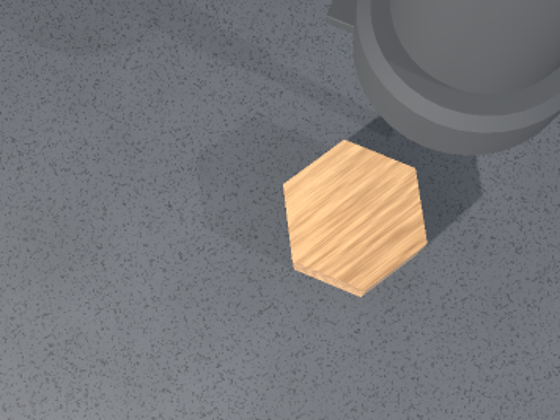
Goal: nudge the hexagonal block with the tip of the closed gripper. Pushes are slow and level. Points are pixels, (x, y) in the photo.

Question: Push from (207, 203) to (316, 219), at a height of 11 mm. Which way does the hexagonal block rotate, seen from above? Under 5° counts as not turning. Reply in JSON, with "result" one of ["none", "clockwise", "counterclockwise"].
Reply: {"result": "none"}

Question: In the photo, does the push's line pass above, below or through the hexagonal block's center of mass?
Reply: Through it

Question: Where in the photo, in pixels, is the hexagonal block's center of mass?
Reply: (352, 220)

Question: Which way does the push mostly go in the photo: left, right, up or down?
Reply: right
